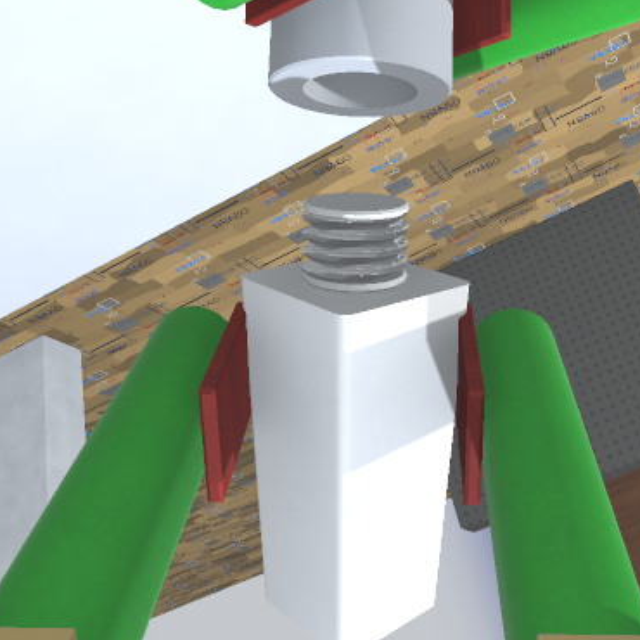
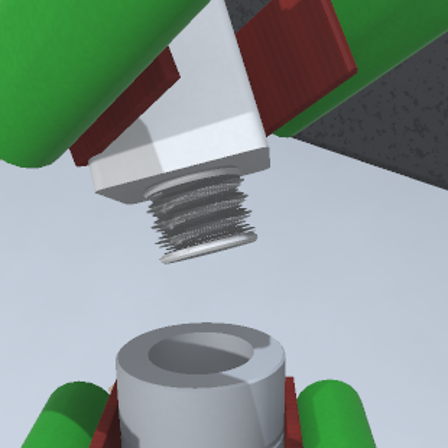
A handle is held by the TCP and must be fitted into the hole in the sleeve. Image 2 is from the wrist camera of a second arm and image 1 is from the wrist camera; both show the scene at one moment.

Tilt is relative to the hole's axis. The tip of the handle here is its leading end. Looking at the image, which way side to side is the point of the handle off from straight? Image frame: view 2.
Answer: Right

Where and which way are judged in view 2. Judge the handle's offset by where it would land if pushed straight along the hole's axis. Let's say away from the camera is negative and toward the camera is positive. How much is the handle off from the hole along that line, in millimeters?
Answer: +2 mm

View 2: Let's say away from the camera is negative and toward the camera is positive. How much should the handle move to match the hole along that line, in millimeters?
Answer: -2 mm

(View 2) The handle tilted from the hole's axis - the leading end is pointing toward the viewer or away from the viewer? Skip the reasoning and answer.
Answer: toward

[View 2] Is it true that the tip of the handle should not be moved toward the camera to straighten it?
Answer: Yes
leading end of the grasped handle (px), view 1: [356, 201]
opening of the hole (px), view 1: [360, 91]
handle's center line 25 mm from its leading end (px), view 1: [353, 364]
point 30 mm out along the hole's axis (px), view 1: [354, 289]
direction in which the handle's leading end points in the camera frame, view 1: [0.03, -0.98, -0.19]
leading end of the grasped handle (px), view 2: [210, 252]
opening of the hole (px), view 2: [201, 351]
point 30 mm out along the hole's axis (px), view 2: [196, 169]
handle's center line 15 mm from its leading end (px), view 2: [185, 157]
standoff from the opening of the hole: 18 mm
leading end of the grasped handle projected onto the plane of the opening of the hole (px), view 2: [212, 356]
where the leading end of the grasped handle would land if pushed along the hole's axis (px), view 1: [359, 85]
